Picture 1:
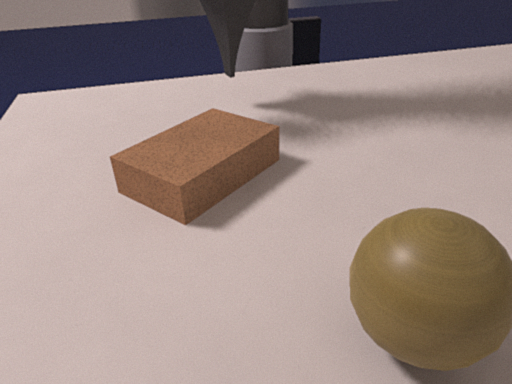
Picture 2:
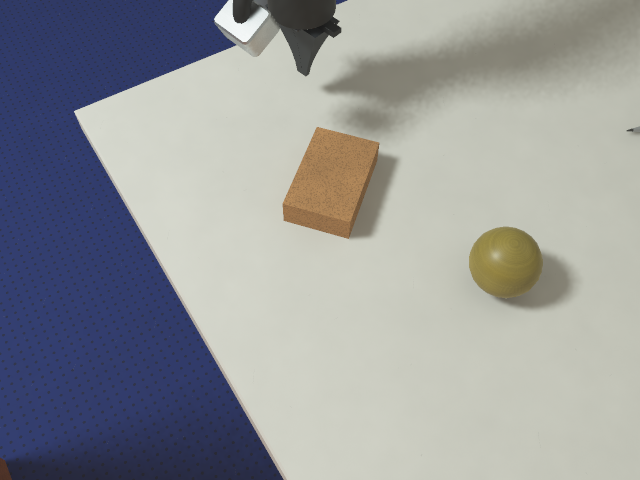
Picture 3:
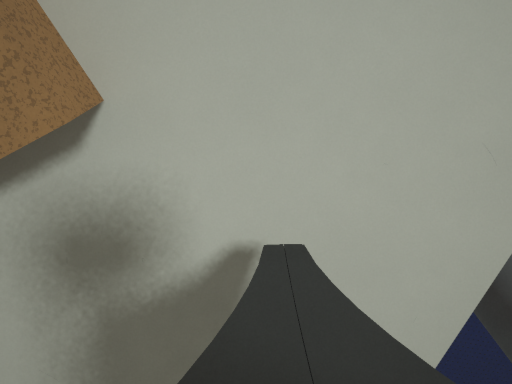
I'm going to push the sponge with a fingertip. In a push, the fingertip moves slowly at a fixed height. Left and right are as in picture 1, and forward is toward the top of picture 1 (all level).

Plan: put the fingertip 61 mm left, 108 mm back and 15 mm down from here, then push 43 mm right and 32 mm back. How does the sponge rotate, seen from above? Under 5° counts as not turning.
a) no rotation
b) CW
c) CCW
c
